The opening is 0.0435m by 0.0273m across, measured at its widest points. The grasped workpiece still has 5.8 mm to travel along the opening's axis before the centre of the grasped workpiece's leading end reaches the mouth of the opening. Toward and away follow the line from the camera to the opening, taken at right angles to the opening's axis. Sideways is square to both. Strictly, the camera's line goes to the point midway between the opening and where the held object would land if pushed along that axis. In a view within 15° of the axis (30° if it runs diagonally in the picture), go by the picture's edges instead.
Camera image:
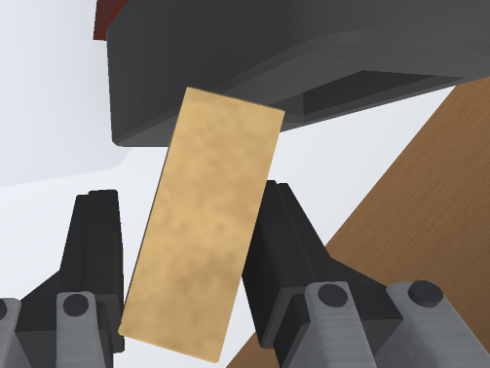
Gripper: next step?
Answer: Tilt the grasped workpiece's tail end 15° right and 14° away from the camera, pivoting on its leading end. Roll it 23° clockwise, as seen from its tail end. Shift the grasped workpiece 26.1 mm right and 17.7 mm away from the camera. Then slide it straight in.

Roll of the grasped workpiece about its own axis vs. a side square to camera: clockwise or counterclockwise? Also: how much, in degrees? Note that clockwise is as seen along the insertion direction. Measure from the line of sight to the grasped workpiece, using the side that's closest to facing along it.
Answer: 6° clockwise
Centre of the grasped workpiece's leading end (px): (217, 126)
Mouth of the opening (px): (326, 103)
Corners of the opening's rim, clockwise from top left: (232, 120), (361, 73), (450, 80), (303, 121)
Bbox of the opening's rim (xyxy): [232, 73, 450, 121]
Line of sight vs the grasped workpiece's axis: 69°
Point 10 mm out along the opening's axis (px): (327, 140)
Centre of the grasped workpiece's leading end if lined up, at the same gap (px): (326, 124)
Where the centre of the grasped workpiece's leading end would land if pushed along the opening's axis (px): (216, 103)
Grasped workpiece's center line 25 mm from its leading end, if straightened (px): (221, 225)
